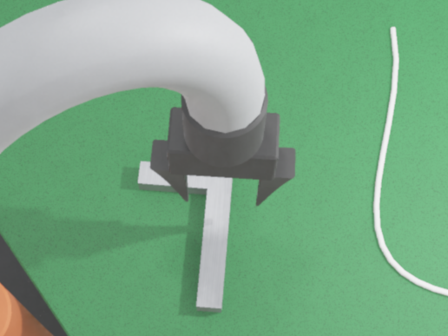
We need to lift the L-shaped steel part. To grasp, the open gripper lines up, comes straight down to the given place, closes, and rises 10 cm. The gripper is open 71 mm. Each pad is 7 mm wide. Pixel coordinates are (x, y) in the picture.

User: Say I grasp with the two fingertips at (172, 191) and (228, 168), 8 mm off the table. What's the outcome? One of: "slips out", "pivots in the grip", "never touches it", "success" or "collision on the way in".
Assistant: collision on the way in
